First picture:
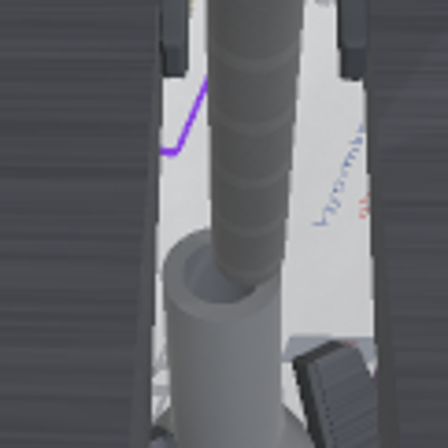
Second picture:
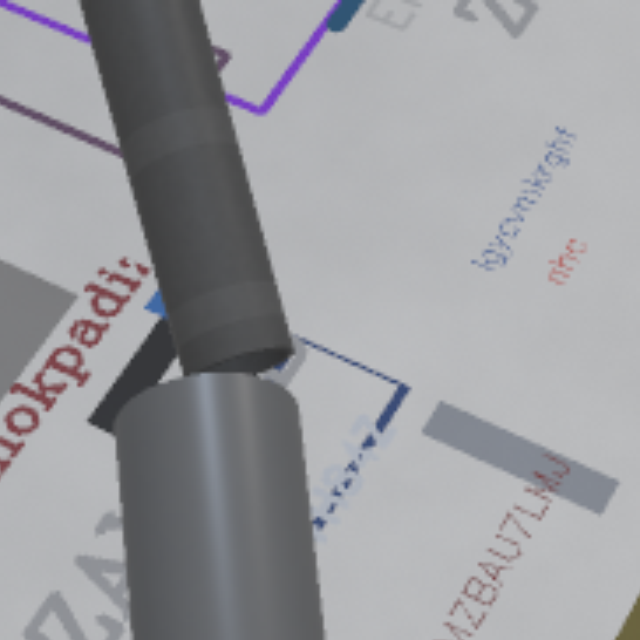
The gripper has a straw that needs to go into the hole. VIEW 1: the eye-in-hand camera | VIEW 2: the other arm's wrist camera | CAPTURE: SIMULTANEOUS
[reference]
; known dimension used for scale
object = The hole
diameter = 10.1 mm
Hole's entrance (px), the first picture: [221, 272]
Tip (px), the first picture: [248, 250]
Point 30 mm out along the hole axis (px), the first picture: [215, 100]
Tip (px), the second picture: [240, 368]
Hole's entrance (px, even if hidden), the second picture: [206, 422]
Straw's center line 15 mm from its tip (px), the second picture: [190, 188]
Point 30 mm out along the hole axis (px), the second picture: [176, 113]
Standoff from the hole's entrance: 3.7 mm
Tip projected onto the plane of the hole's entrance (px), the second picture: [244, 408]
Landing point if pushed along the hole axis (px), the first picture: [248, 269]

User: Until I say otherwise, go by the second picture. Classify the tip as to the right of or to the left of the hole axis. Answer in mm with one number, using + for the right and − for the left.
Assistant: 3.2

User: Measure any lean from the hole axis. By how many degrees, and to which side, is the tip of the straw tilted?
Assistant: 9.8° to the right

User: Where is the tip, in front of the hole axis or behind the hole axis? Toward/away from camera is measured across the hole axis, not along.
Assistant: In front

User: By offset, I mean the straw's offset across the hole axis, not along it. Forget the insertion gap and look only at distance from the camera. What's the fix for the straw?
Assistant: Move it away from the camera.

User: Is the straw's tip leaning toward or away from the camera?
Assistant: It's leaning away from the camera.

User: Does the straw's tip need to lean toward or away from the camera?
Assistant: It needs to lean toward the camera.
